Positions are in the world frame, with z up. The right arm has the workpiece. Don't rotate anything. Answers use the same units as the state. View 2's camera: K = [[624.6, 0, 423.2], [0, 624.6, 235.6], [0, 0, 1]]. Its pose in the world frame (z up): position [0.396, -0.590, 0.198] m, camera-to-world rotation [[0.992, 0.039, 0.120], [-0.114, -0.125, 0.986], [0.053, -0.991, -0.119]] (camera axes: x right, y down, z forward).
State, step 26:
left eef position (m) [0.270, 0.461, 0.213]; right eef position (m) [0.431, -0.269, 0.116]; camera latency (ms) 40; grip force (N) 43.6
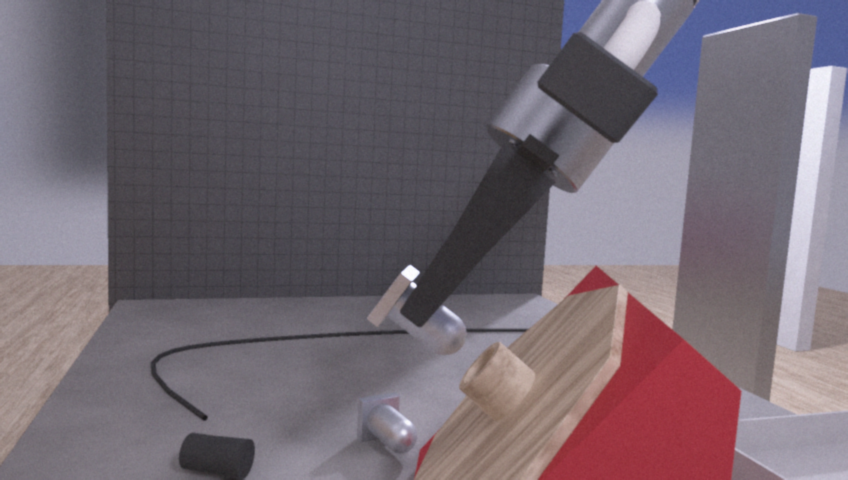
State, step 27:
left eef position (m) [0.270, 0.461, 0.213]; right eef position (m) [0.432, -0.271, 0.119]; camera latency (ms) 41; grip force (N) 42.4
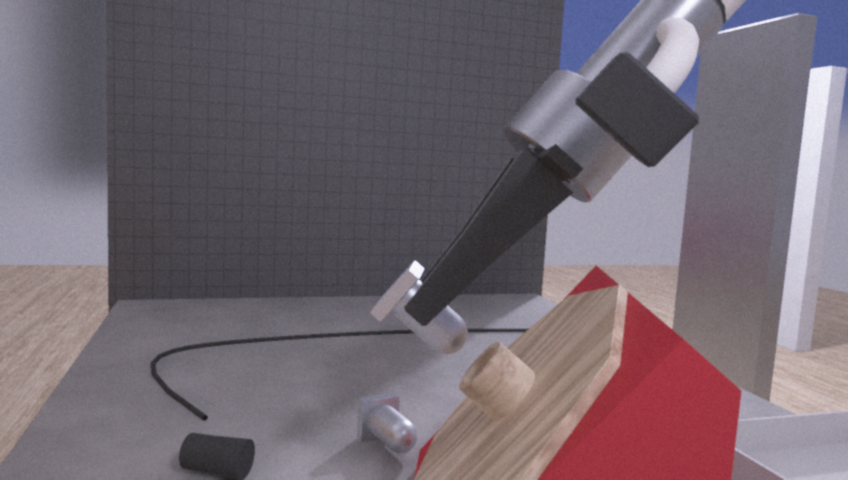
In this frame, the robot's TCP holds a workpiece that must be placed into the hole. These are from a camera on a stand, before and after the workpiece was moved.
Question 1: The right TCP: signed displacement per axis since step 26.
[0.001, -0.002, 0.003]

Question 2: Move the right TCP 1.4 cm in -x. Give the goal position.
[0.418, -0.271, 0.119]
